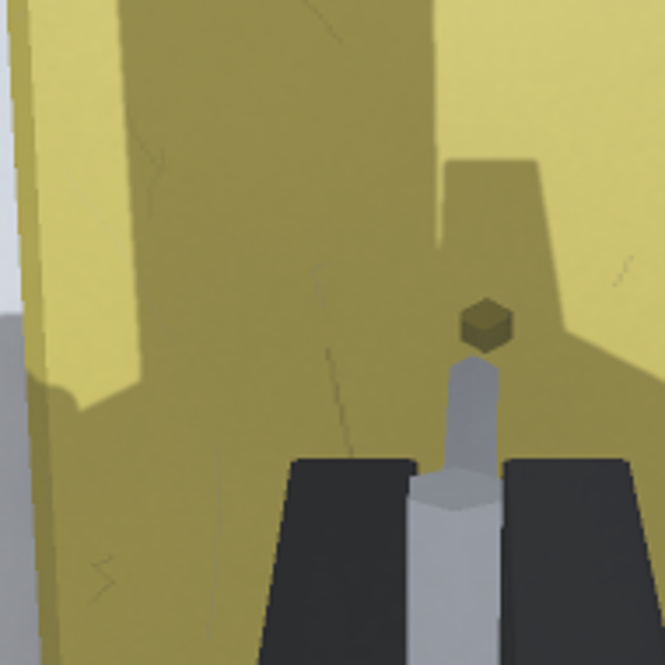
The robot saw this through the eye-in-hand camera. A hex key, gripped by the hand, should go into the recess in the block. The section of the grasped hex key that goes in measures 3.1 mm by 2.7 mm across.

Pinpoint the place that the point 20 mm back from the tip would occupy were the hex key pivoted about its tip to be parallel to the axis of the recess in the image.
(489,536)
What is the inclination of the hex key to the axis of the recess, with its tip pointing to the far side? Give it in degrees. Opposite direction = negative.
0
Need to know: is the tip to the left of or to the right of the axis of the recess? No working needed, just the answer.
Left
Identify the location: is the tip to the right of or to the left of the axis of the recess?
Left
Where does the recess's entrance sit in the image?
(486,325)
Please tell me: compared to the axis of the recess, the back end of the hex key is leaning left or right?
Left
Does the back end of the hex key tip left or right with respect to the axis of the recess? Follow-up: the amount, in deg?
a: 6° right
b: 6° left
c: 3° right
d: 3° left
d
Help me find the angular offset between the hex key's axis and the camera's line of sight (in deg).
22°
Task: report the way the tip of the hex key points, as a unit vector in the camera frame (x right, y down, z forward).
[0.05, -0.34, 0.94]
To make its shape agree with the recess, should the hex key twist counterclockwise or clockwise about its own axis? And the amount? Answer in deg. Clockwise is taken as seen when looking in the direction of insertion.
0°
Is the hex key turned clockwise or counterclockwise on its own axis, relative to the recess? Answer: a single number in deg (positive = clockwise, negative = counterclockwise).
0
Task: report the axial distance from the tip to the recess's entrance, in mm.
9.3 mm
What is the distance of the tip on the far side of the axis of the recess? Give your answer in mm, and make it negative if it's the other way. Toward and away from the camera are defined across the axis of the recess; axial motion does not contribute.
-0.5
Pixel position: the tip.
(473,379)
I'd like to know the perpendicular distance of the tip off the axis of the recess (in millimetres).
1.2 mm
